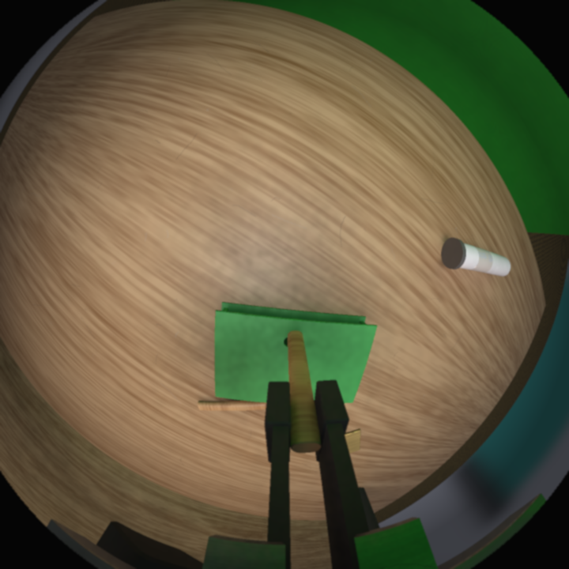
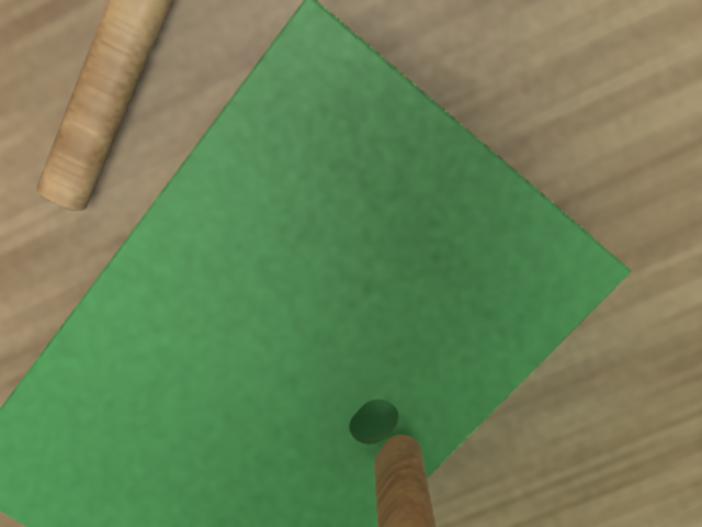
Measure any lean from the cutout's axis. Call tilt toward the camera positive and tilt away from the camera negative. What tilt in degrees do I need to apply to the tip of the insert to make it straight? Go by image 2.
+5°
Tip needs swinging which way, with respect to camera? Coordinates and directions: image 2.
Toward the camera.
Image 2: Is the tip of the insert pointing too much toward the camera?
No
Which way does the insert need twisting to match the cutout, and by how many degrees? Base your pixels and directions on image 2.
Clockwise, 8°
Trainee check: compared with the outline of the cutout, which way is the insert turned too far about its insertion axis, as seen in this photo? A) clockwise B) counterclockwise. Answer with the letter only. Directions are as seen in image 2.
B
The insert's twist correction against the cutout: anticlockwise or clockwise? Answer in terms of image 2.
The twist correction is clockwise.
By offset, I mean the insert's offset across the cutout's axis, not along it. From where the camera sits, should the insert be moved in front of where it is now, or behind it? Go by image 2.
in front
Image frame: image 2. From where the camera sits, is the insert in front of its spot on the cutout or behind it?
behind
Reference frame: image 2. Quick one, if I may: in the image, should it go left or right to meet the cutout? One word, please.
left
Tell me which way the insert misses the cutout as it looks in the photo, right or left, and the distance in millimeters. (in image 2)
Right, 4 millimeters
